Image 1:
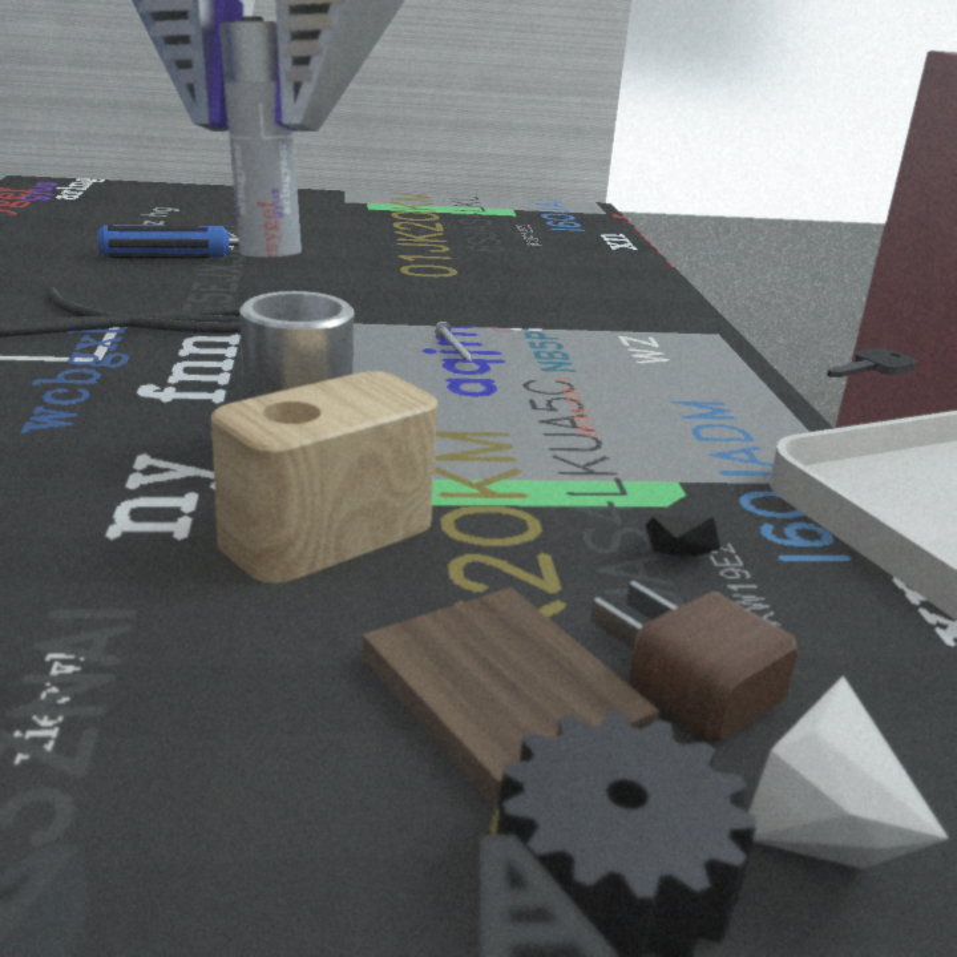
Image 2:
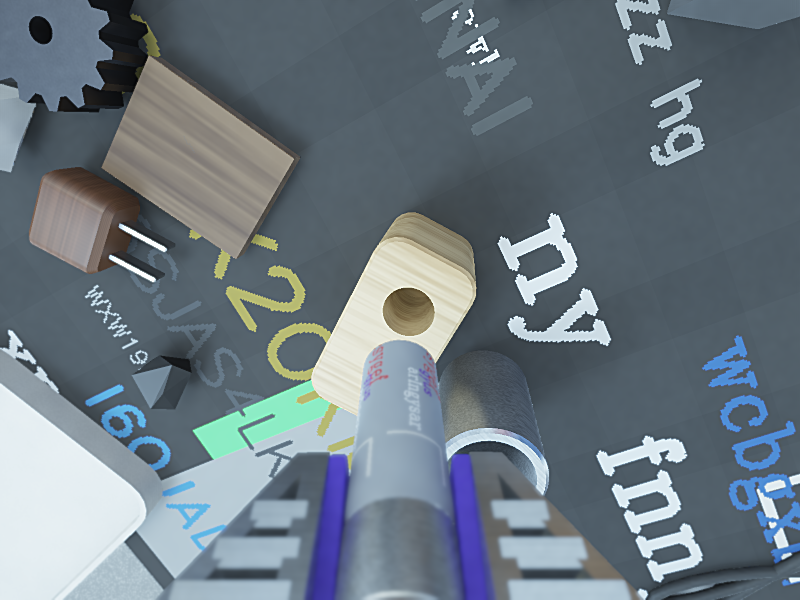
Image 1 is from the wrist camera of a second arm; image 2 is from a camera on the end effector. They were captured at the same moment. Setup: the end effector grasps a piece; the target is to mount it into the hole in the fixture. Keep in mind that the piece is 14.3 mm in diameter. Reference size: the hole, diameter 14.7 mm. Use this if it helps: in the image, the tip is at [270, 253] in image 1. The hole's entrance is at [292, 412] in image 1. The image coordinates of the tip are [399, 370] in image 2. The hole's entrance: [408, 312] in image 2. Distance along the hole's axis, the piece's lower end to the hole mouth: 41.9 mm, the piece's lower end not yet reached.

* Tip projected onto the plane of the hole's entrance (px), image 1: [274, 416]
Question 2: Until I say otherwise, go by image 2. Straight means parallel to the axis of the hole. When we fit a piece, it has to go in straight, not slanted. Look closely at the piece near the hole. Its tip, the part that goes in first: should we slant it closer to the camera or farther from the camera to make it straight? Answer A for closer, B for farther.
B
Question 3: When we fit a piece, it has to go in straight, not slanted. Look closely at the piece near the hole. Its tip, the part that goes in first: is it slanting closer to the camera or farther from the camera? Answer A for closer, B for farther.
A
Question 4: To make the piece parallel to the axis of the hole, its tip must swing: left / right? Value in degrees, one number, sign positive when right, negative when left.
8
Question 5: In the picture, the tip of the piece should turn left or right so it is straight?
right
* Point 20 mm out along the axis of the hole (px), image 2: [400, 342]
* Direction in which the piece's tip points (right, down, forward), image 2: [0.00, -0.42, 0.91]
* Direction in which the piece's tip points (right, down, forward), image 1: [0.01, 0.94, 0.34]
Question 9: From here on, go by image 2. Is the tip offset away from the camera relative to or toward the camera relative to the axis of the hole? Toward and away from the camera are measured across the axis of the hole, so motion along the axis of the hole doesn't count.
Toward
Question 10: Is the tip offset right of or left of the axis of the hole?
Right
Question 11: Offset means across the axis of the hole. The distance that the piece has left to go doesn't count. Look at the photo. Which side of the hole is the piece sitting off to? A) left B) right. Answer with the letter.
B
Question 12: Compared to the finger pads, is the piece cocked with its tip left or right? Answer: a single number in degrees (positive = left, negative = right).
0
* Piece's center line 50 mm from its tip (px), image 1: [252, 23]
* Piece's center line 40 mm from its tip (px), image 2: [399, 553]
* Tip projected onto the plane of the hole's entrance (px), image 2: [417, 297]
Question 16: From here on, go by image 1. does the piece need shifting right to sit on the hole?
yes
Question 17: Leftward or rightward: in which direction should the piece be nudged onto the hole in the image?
Rightward
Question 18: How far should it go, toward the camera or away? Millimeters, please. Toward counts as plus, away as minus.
-3 mm
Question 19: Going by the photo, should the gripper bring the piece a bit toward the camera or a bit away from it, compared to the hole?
A bit away from the camera, 3 mm.
